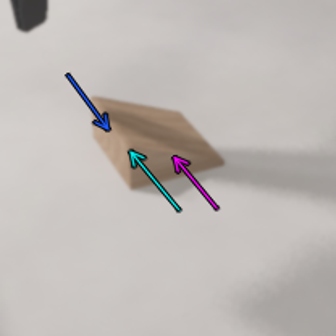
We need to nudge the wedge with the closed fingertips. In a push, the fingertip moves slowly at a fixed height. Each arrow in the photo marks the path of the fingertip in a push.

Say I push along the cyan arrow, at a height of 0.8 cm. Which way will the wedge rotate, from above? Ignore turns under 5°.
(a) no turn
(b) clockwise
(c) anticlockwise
b
